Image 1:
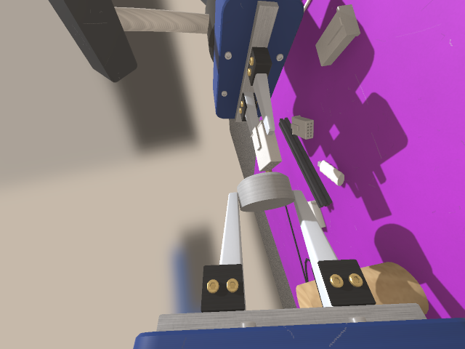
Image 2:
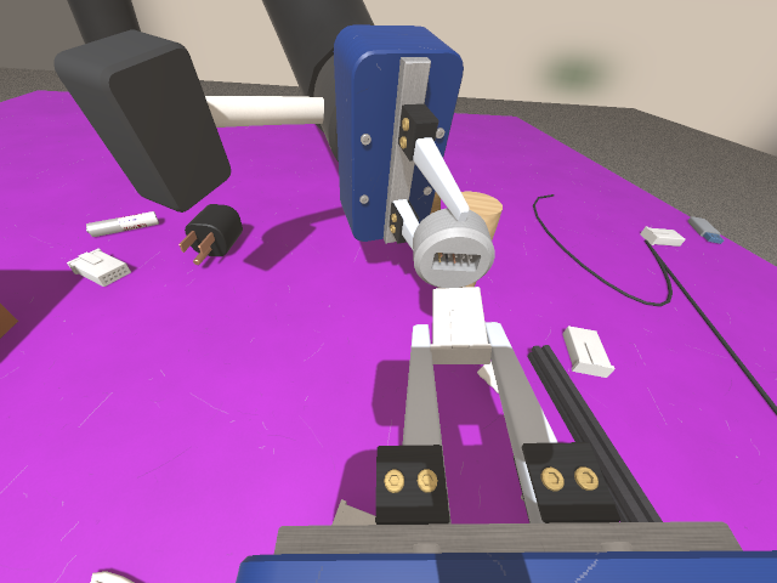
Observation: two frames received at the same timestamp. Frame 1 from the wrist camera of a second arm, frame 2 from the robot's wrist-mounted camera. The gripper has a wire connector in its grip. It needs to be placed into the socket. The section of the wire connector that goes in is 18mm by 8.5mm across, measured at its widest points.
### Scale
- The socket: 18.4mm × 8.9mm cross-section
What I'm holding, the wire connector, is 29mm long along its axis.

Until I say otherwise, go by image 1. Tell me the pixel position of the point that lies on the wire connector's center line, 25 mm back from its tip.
[262, 133]
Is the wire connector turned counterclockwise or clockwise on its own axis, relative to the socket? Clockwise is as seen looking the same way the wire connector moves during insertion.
Counterclockwise
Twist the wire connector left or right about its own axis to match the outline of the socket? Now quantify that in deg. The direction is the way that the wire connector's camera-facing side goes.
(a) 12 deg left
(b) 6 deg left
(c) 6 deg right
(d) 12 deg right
a
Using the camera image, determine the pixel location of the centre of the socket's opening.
[259, 181]
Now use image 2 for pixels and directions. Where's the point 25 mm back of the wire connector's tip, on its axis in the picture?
[459, 346]
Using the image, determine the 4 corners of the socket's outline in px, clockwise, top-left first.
[434, 252], [481, 254], [476, 271], [431, 269]
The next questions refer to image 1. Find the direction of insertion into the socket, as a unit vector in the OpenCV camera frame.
[0.14, 0.92, -0.37]
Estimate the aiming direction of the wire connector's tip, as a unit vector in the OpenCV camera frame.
[0.16, 0.94, -0.29]
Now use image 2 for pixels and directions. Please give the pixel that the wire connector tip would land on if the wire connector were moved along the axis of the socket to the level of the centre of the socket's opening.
[453, 278]
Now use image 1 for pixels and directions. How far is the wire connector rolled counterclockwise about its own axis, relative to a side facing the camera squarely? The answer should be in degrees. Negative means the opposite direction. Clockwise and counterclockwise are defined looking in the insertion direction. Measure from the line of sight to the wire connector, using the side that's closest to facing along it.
30
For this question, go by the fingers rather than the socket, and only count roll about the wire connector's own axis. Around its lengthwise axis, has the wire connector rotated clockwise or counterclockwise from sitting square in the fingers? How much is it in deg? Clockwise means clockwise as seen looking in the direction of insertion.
Counterclockwise, 7 deg
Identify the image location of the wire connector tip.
[270, 166]
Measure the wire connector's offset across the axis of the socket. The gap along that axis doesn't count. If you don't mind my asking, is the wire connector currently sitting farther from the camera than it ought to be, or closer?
farther
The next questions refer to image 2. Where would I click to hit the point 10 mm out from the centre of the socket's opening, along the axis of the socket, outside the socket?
[459, 279]
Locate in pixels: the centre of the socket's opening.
[455, 262]
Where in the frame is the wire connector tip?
[456, 294]
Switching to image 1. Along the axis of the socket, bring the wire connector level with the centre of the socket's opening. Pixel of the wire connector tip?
[273, 179]
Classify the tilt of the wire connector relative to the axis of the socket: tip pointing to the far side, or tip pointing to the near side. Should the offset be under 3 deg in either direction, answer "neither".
Far side
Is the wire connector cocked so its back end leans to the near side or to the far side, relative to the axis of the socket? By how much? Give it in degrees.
Near side, 5 deg
